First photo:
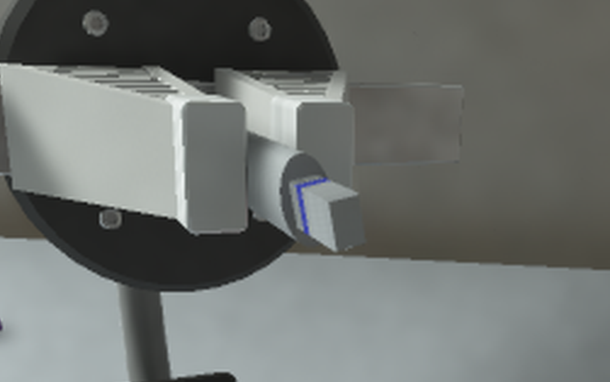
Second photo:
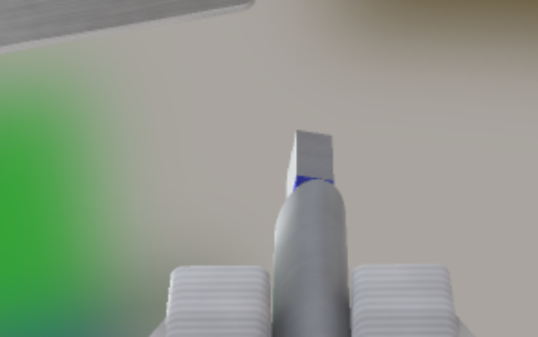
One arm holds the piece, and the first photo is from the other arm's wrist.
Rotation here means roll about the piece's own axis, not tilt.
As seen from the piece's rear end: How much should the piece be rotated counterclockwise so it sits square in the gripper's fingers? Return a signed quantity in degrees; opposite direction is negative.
11
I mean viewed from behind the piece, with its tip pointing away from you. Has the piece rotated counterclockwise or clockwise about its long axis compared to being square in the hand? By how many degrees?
Clockwise, 11 deg
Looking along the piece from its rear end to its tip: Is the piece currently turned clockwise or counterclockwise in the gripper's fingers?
Clockwise
